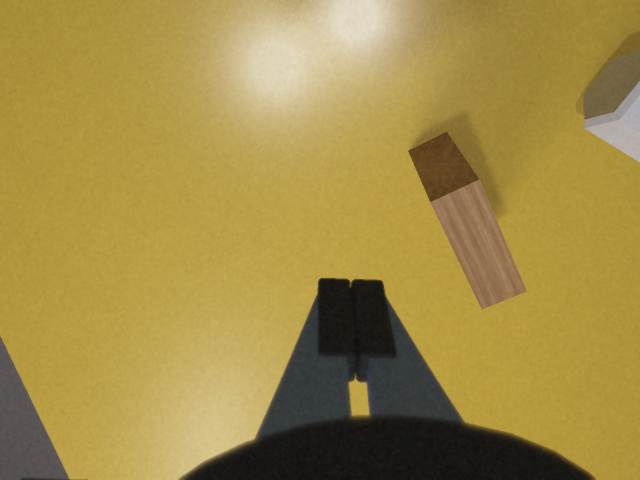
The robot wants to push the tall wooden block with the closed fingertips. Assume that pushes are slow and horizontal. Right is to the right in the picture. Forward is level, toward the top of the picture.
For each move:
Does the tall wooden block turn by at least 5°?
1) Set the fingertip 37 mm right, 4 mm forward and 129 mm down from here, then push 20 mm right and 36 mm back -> No.
